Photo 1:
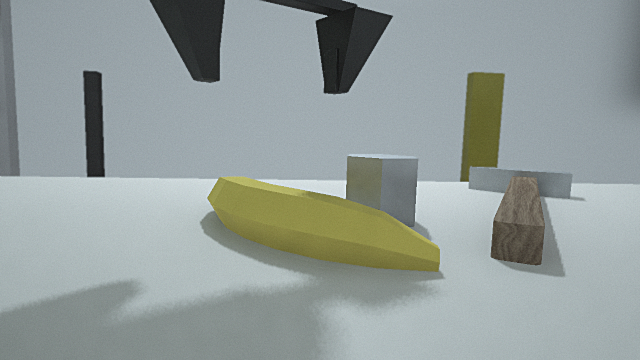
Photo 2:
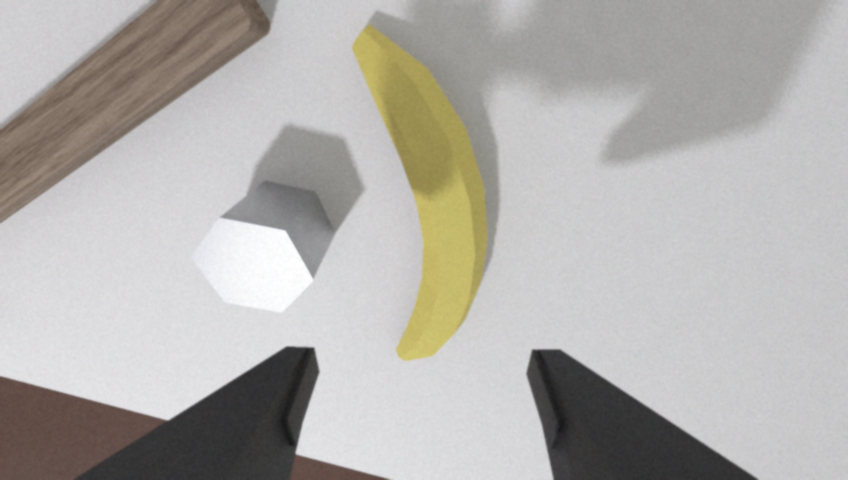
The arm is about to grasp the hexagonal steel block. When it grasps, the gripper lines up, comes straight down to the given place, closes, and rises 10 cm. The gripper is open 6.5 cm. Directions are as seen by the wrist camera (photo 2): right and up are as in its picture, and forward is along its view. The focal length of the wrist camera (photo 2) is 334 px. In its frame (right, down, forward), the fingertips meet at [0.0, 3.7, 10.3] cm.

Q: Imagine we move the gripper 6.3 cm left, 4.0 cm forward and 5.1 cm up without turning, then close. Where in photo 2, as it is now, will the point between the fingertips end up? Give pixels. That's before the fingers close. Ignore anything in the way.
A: [274, 206]

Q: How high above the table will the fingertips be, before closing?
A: 1.3 cm

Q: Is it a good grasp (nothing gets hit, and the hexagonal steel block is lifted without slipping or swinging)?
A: Yes.

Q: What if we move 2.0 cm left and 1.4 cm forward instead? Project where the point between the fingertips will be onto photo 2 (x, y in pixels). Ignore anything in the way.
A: [366, 345]

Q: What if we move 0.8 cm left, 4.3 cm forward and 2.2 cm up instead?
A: [404, 274]

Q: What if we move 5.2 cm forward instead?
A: [423, 319]

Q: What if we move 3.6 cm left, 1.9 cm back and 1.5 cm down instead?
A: [281, 447]
